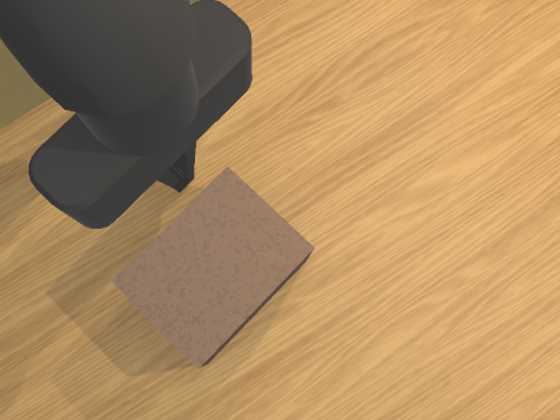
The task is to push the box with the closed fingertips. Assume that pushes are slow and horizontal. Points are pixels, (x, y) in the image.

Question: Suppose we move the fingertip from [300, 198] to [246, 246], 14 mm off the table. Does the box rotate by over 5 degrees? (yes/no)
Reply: no
